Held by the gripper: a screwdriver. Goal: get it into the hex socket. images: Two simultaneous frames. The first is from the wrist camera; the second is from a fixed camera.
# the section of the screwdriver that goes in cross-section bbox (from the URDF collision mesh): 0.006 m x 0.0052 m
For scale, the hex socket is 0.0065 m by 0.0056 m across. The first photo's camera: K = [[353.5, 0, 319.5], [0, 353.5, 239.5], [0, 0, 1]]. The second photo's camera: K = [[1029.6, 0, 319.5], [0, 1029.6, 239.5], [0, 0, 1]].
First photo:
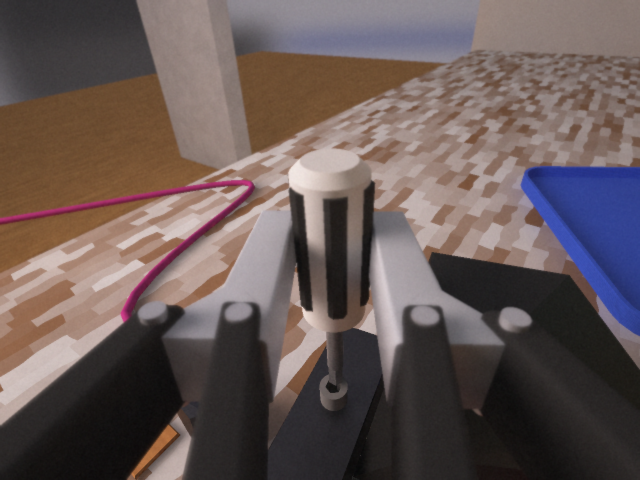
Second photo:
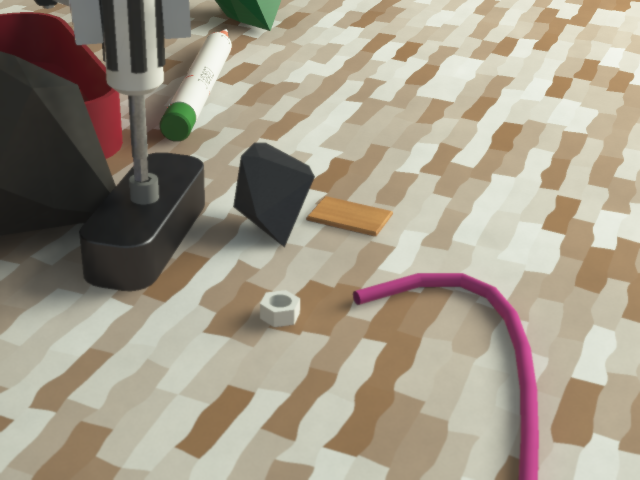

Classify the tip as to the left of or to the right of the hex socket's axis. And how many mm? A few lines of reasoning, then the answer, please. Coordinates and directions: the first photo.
Tip at [335, 379], hex socket at [333, 386]
Gap along the axis ≈ 1.2 mm
Pushed straight in, it lands at [335, 380]
Its miss has a component of 2.5 px to the right
Scale that way ≈ 2.53 px/mm
Offset = 2.5 / 2.53 = 1.0 mm
Final answer: Right, 1.0 mm

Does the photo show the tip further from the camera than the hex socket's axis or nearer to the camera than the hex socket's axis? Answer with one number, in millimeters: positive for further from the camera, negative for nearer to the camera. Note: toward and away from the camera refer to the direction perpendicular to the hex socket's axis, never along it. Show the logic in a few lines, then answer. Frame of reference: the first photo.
The first photo: tip at [335, 379], hex socket at [333, 386]
The second photo: tip at [141, 179], hex socket at [143, 179]
Let g be the gap along the axis, d the offset away from the first photo's camera, and s the offset to the right in the first photo
s ≈ 1.0 mm
In the first photo it looks 2.5 mm out along the axis: 0.53 g + 0.85 d - 0.01 s = 2.5
In the second photo it looks 0.0 mm out along the axis: 0.89 g - 0.45 d - 0.03 s = 0.0
Solving: g = 1.2 mm, d = 2.2 mm
Final answer: 2.2

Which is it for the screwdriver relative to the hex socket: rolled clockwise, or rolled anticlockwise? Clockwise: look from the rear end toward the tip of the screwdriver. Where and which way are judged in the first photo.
Anticlockwise

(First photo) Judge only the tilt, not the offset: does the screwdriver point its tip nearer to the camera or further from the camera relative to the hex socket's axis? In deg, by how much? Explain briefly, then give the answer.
If it were straight, the screwdriver would be seen about 33° from end-on
It's seen about 33° from end-on
Its rear end leans 33 - 33 = 0°
Final answer: 0°
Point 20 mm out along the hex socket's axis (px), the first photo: [332, 354]
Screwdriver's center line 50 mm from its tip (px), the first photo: [333, 286]
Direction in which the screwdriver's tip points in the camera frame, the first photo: [0.04, 0.81, 0.58]
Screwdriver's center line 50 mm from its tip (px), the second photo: [133, 56]
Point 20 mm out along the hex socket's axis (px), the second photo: [140, 132]
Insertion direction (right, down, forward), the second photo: [-0.03, 0.86, 0.51]
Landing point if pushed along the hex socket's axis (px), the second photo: [141, 181]
